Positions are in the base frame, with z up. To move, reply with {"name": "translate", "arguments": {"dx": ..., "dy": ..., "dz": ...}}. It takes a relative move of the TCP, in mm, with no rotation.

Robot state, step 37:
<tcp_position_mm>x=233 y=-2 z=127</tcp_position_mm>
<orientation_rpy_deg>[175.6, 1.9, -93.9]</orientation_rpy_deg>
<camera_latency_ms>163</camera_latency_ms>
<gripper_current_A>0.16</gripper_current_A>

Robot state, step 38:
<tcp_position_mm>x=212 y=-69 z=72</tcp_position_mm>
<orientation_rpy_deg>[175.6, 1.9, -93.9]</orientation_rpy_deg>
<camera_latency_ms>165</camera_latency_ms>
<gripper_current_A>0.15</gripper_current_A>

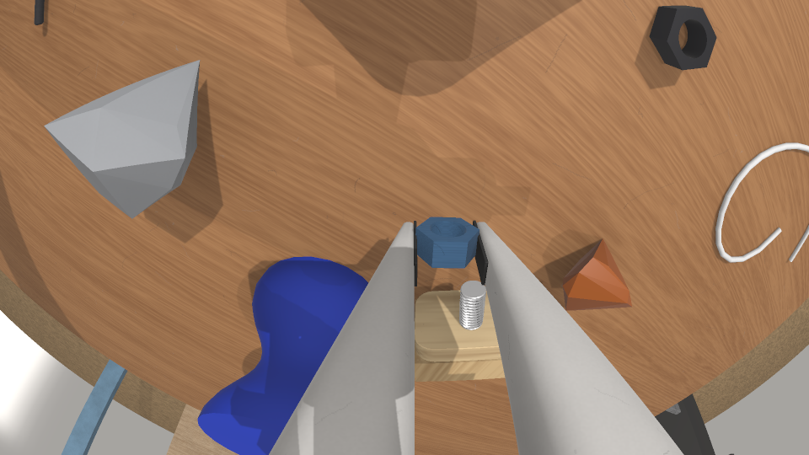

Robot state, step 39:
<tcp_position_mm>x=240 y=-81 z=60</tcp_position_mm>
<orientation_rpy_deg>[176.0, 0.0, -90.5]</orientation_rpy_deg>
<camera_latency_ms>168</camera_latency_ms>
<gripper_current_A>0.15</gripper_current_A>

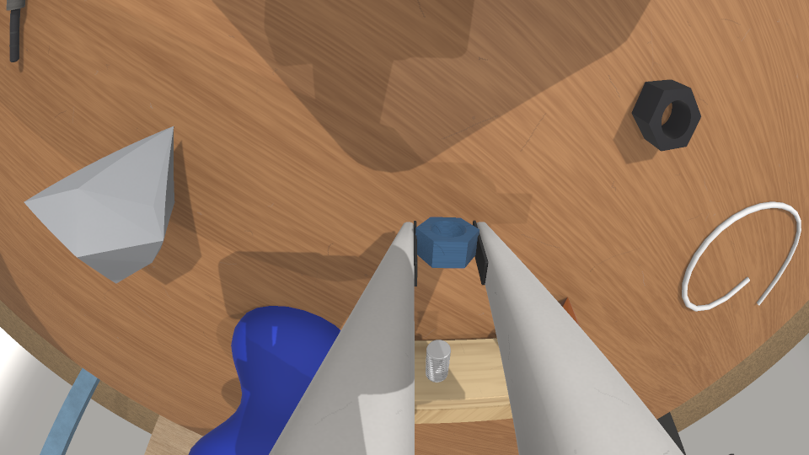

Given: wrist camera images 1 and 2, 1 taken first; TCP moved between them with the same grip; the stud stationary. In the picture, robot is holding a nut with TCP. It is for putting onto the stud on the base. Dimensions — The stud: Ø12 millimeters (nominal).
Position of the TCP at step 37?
x=233 y=-2 z=127
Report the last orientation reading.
[176.0, 0.0, -90.5]
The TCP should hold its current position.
{"name": "translate", "arguments": {"dx": 0, "dy": 0, "dz": 0}}
